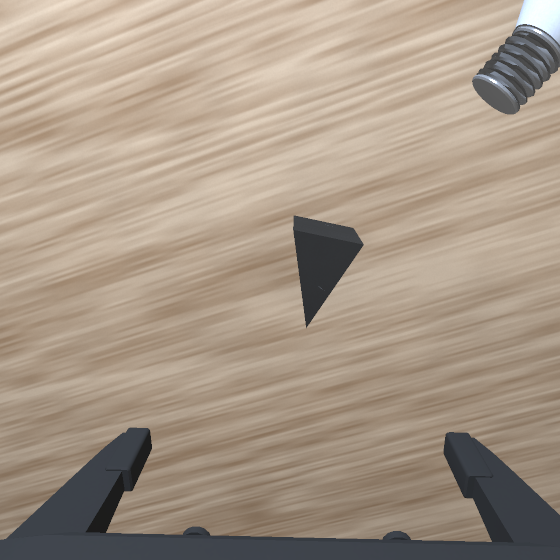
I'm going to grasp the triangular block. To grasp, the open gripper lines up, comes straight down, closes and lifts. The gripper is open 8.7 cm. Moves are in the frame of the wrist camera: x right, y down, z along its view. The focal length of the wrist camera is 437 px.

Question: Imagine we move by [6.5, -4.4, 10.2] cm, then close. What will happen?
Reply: A finger hits the triangular block on the way in.

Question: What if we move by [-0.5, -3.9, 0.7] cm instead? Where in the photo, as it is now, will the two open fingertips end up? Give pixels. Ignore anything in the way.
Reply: [143, 308] and [420, 309]

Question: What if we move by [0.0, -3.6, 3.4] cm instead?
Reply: [177, 311] and [409, 312]

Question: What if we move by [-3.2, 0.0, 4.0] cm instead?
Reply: [99, 401] and [322, 404]

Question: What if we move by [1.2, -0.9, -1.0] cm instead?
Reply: [185, 418] and [504, 423]
